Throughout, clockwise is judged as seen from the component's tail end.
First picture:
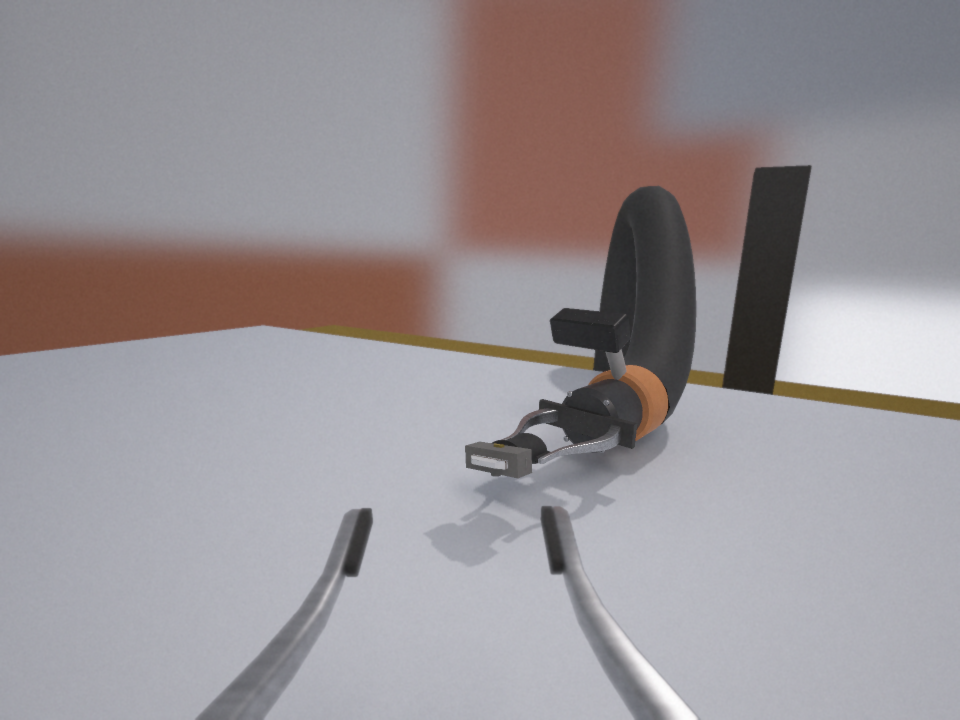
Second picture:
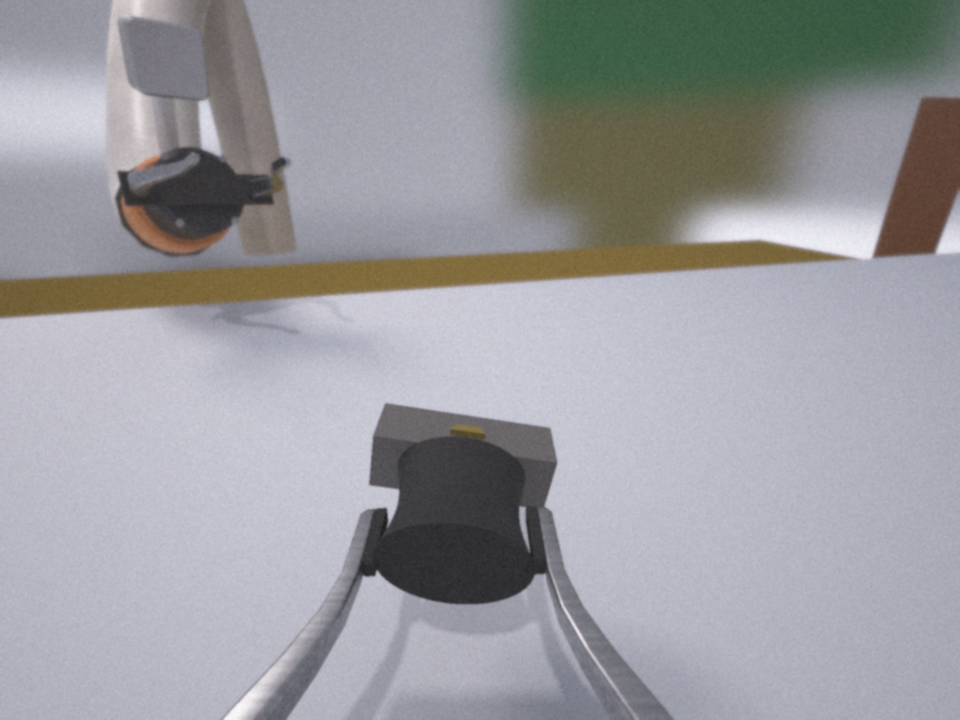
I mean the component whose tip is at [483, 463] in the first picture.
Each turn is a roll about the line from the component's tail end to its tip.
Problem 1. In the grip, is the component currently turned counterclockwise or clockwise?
clockwise
